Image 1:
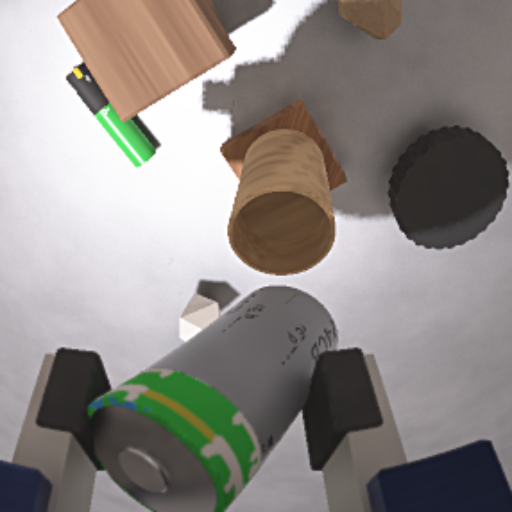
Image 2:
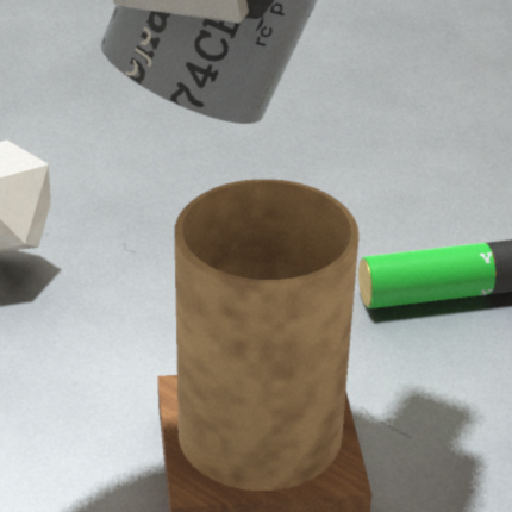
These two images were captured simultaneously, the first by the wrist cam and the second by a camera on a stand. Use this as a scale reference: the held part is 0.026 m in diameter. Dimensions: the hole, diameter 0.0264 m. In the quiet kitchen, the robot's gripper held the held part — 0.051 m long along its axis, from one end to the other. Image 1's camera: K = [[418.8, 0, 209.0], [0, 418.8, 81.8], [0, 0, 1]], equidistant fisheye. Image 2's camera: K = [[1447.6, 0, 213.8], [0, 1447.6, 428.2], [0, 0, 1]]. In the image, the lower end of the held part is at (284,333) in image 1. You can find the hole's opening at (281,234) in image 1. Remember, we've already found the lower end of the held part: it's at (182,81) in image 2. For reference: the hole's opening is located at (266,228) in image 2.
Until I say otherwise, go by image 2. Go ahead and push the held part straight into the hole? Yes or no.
No. Swing the held part's back end 23 degrees left and 14 degrees to the near side, pivoting on its tip. Move the held part 0.0130 m right and 0.0036 m to the near side. Then guide it straight in.
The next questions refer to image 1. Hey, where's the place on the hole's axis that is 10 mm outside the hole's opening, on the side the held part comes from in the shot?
(280,257)
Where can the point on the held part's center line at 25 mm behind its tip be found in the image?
(232,389)
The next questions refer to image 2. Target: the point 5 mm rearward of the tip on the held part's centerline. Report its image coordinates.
(195,50)
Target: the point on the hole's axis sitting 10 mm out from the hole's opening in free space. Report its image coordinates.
(268,174)
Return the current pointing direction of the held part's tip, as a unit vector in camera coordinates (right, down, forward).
[-0.40, 0.80, 0.45]
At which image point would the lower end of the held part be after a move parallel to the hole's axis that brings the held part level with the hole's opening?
(184,214)
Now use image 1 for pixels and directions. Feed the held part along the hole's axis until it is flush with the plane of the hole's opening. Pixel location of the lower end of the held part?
(287,273)
